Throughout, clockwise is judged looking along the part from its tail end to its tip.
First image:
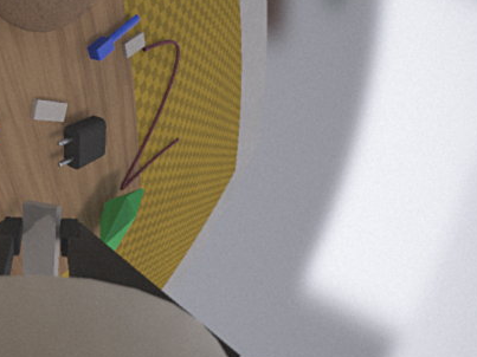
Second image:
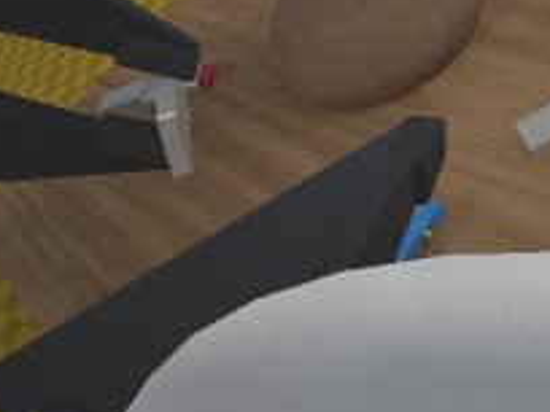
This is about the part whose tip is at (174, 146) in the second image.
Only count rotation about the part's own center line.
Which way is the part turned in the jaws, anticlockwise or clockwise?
clockwise

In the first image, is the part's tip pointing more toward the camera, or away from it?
away
